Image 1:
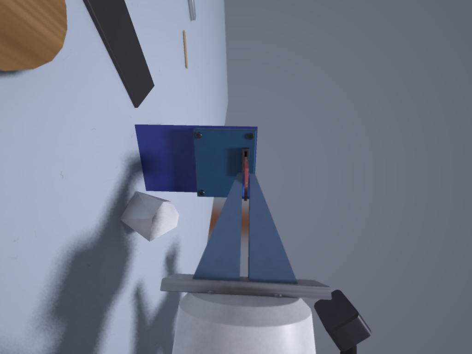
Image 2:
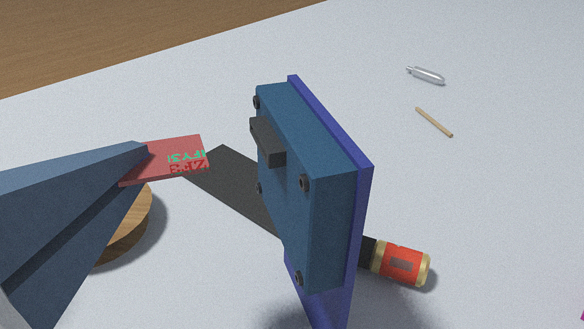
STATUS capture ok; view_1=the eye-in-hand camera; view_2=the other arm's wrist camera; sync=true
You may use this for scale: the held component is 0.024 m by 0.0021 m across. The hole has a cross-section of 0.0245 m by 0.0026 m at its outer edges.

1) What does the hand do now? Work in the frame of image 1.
It's lined up and straight, so push it straight in.
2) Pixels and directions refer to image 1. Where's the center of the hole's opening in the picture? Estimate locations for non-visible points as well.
[245, 163]
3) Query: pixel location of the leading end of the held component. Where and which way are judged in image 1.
[245, 170]
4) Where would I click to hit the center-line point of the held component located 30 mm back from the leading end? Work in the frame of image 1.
[246, 184]
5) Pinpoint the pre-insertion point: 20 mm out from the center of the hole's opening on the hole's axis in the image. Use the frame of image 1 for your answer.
[245, 170]
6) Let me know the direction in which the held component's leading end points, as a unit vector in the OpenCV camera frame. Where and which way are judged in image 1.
[0.03, -0.34, 0.94]
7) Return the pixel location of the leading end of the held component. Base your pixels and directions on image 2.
[204, 151]
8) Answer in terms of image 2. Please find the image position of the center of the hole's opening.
[258, 142]
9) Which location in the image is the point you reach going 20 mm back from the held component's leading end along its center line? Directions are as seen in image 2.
[151, 160]
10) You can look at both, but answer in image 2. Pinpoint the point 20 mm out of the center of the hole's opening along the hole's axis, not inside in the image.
[208, 150]
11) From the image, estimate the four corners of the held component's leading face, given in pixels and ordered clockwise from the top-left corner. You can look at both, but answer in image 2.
[199, 133], [210, 166], [210, 171], [200, 137]
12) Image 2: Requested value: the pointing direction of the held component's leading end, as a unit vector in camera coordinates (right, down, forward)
[0.94, -0.17, 0.28]
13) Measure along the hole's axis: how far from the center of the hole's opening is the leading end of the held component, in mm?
22 mm
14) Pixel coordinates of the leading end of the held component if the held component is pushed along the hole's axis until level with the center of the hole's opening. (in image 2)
[258, 142]
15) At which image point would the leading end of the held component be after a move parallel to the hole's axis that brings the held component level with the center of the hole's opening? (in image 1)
[245, 163]
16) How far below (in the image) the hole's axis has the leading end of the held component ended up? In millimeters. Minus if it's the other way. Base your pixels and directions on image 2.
0
